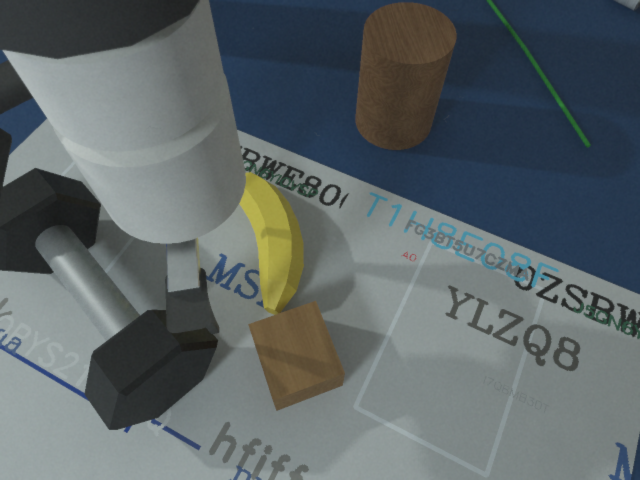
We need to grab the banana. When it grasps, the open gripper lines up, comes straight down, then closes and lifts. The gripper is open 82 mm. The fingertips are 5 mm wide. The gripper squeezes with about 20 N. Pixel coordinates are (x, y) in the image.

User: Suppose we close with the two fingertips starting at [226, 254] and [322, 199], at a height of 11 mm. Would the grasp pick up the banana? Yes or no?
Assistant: Yes
